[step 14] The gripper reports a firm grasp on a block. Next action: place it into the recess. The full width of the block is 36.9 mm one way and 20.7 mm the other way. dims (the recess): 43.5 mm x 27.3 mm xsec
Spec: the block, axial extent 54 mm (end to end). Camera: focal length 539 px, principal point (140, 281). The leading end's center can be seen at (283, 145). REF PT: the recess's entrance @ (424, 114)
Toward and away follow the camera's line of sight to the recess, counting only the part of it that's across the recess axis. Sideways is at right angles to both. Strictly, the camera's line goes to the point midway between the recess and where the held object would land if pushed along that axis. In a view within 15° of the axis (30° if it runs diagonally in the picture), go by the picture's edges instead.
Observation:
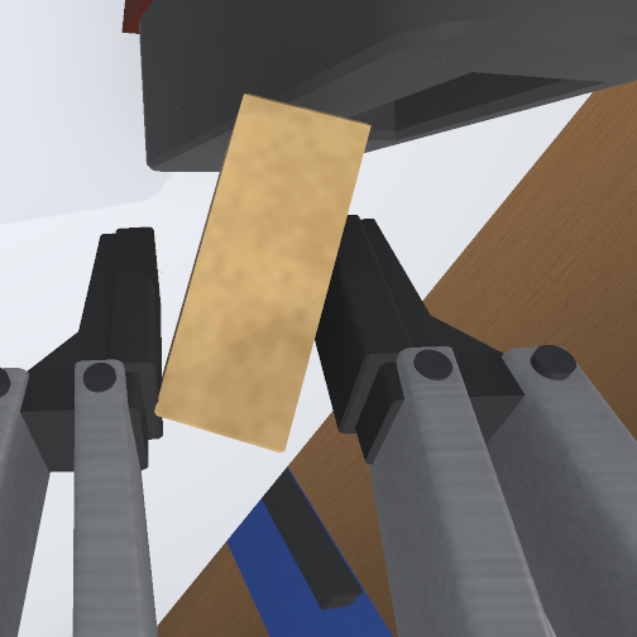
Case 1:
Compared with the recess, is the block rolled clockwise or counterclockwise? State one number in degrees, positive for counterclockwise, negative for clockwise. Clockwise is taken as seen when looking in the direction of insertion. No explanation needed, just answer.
23
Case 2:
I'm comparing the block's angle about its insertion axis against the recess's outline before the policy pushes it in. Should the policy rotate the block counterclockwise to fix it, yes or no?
No.
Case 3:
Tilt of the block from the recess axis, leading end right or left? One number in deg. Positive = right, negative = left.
15
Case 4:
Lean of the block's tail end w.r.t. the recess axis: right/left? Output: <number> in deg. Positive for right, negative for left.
-15
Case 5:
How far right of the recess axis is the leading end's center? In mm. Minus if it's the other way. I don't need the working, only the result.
-26.1
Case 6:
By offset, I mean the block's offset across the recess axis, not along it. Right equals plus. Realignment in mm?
26.1 mm
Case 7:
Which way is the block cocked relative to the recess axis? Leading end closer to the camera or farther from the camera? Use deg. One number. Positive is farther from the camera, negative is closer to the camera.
14
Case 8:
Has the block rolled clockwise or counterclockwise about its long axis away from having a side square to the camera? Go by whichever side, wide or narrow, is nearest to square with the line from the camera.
clockwise
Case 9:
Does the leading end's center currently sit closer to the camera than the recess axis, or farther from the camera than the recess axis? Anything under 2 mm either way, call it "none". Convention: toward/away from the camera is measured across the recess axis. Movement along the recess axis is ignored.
closer
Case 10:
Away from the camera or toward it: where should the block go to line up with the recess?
Away from it
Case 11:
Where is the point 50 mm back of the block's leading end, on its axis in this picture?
(214, 395)
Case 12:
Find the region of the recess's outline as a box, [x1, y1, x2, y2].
[303, 76, 586, 138]
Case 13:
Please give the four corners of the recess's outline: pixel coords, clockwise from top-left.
(303, 137), (469, 76), (586, 85), (395, 138)
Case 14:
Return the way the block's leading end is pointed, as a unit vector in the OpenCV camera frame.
[0.28, -0.96, 0.06]
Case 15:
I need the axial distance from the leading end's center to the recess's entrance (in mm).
5.8 mm
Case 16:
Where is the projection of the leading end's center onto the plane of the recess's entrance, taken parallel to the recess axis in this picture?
(282, 115)
